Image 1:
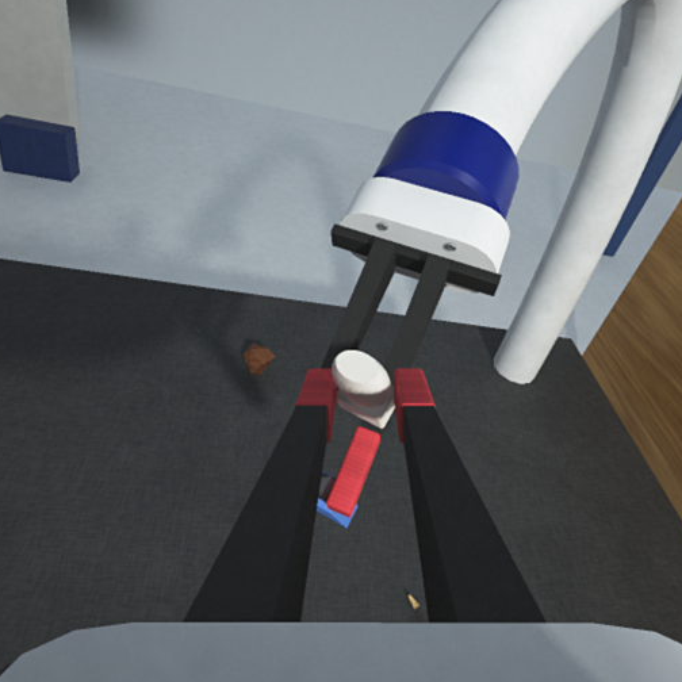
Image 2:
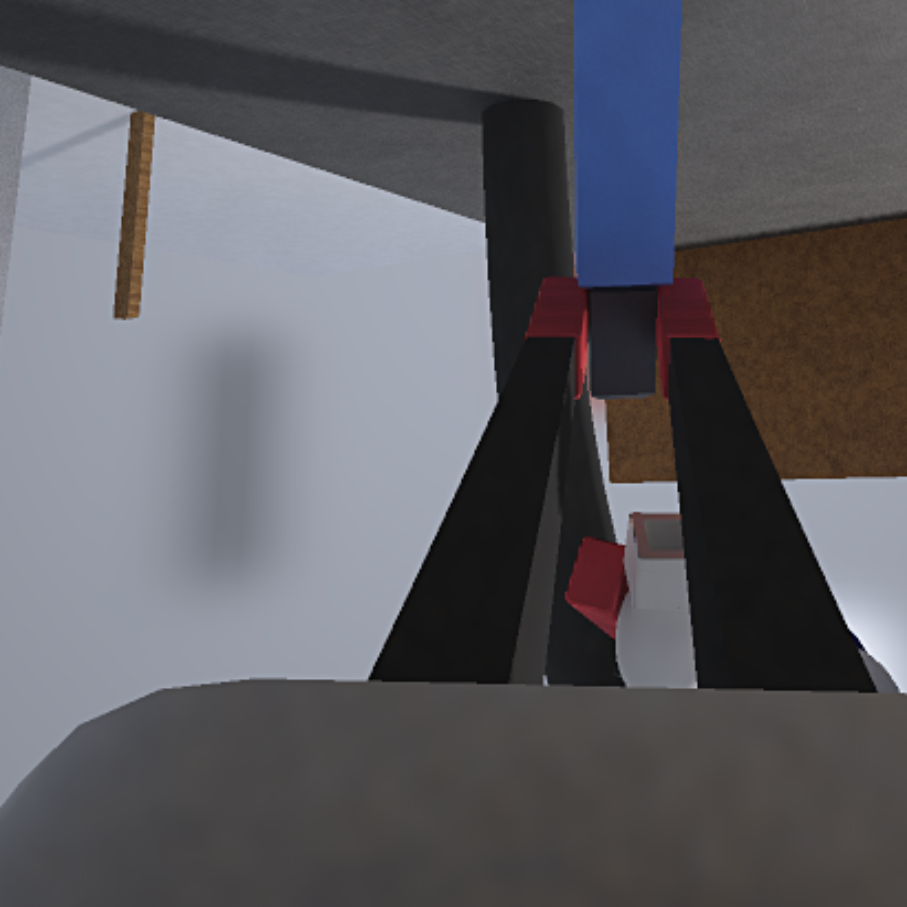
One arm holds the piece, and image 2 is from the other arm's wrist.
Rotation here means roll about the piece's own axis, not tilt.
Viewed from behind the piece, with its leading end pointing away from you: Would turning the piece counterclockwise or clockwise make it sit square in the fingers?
counterclockwise

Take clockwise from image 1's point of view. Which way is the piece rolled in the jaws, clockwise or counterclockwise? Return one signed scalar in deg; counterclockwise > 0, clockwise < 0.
-30

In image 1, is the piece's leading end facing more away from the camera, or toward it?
away

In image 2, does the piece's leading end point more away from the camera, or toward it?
toward

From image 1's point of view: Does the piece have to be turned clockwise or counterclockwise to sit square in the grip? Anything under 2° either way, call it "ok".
counterclockwise
